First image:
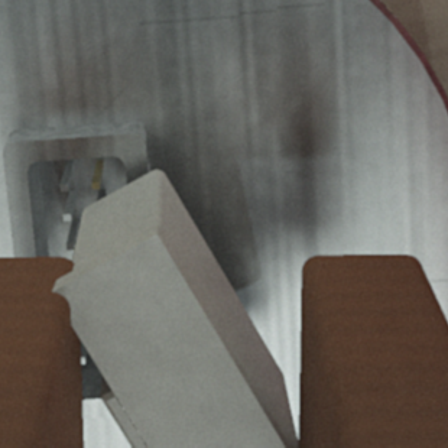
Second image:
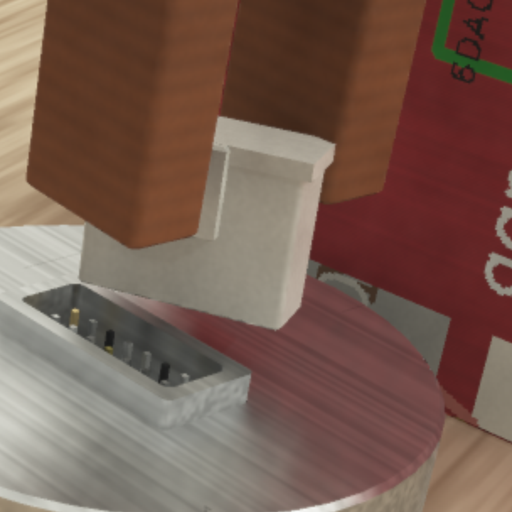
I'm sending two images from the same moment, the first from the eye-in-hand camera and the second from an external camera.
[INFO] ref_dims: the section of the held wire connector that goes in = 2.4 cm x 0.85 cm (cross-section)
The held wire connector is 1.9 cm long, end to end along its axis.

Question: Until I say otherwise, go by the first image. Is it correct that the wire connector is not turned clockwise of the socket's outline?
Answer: Yes

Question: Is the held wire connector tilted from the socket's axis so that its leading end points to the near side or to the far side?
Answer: far side

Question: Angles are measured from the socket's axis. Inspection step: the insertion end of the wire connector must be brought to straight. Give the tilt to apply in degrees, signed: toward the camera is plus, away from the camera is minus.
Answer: 2.6°

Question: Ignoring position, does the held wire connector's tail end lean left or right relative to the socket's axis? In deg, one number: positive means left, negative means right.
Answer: -0.6

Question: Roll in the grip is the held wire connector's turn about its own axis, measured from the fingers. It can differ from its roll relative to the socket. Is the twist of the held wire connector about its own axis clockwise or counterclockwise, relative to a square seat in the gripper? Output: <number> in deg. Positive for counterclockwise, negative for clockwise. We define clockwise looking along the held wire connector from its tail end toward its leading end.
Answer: 29.0
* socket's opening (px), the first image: (87, 281)
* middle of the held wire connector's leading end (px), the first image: (184, 295)
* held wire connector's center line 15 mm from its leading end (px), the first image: (188, 375)
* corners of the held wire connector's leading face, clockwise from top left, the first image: (79, 210), (160, 165), (287, 379), (208, 421)
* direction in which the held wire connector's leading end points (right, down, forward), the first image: [-0.02, -0.16, 0.99]
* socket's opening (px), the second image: (120, 333)
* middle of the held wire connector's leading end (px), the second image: (188, 294)
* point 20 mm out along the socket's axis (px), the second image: (145, 162)
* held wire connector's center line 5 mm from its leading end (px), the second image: (194, 252)
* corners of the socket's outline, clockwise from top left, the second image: (17, 298), (77, 281), (228, 369), (167, 389)
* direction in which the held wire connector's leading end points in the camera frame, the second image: [-0.07, 0.86, 0.51]
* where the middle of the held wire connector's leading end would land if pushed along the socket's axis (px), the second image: (184, 317)
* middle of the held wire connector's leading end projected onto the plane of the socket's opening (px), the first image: (184, 281)

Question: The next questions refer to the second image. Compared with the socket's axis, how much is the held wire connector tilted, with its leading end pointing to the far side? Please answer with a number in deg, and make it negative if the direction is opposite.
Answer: -2.4

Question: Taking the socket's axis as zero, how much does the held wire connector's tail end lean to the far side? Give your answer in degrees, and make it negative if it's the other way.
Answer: 2.4
